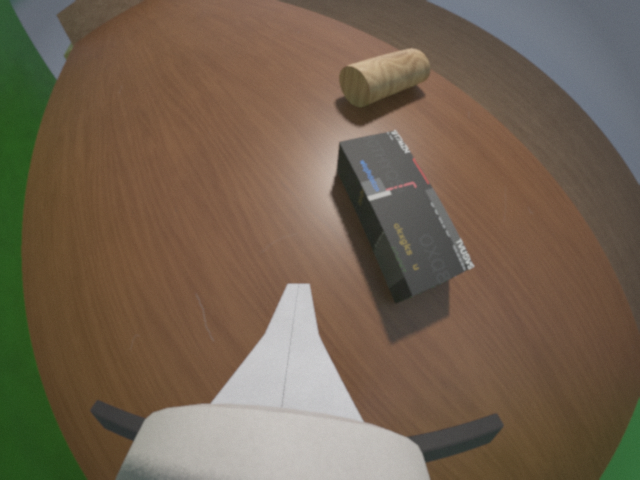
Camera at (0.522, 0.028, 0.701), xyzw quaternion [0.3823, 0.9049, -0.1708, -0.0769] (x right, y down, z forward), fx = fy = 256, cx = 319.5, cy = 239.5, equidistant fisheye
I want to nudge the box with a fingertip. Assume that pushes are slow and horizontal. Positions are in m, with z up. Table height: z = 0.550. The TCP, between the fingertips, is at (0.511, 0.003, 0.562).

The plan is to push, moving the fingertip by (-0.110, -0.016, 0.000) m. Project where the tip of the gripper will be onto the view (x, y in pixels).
(394, 162)

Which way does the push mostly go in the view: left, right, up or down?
up

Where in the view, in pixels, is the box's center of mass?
(398, 210)

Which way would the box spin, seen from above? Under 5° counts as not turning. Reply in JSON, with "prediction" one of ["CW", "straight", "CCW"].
{"prediction": "CW"}
